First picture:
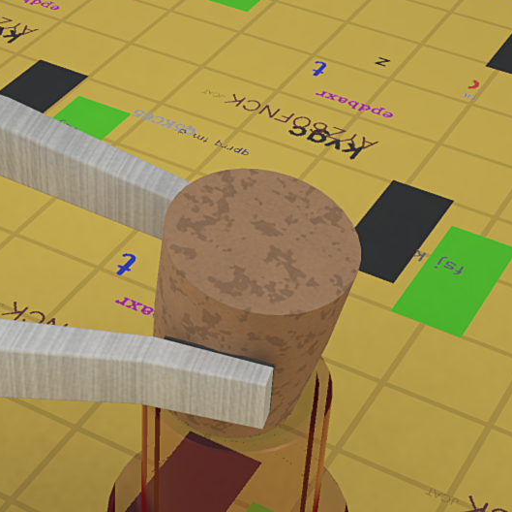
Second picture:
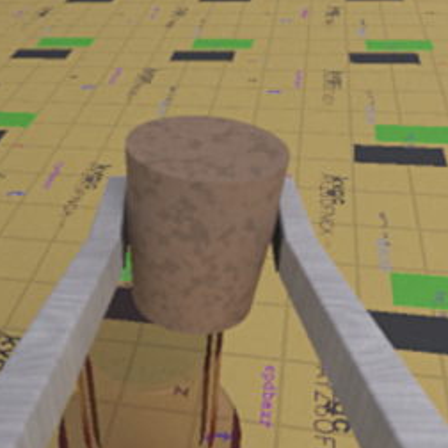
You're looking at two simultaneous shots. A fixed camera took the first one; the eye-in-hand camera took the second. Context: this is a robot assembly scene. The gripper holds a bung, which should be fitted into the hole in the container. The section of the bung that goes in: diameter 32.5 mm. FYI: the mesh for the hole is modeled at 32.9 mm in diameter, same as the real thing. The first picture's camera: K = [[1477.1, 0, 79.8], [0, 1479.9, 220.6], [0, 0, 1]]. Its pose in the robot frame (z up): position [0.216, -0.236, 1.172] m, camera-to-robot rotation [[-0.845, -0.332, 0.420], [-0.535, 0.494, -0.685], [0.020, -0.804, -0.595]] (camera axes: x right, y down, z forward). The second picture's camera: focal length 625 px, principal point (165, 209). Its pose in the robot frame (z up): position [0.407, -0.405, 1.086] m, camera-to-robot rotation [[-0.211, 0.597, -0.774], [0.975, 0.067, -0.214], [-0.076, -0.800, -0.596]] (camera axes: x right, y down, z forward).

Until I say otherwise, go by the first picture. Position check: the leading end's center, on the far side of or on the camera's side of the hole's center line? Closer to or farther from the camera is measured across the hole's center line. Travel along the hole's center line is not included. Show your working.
The first picture: leading end at (225, 376), hole at (237, 380)
The second picture: leading end at (192, 294), hole at (147, 329)
Let g be the gap along the axis, d the offset away from the first picture's camera, and s the offset to the right in the first picture
s ≈ -2.3 mm
In the first picture it looks 0.5 mm out along the axis: 0.69 g + 0.72 d = 0.5
In the second picture it looks 11.1 mm across the axis (right is positive): -0.98 d - 0.18 s = 11.1
Solving: g = 12.1 mm, d = -10.9 mm
=> camera's side
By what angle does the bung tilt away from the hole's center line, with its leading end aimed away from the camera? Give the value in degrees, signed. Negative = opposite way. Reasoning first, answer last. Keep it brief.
If it were straight, the bung would be seen about 44° from end-on
It's seen about 39° from end-on
Its rear end leans 44 - 39 = 5° towards the camera, so its leading end points away from the camera
=> 5
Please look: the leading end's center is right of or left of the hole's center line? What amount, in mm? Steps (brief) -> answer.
Leading end at (225, 376), hole at (237, 380)
Gap along the axis ≈ 12.1 mm
Pushed straight in, it lands at (223, 419)
Its miss has a component of 11.7 px left
Scale that way ≈ 5.04 px/mm
Offset = 11.7 / 5.04 = 2.3 mm
=> 2.3 mm left
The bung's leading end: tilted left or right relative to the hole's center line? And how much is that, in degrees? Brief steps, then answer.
Leading end at (225, 376)
30 mm back along its center line: (253, 272)
If it were straight, that would be at (232, 259)
The difference has a component of 21.2 px right
At about 5.67 px/mm, that's 21.2 / 5.67 = 3.7 mm
Its rear end leans asin(3.7 / 30) = 7° that way, so its leading end points left
=> 7° left
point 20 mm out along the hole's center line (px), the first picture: (242, 308)
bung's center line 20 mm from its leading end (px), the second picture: (199, 223)
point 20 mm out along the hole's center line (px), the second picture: (145, 271)
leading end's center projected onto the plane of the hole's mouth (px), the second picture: (191, 329)
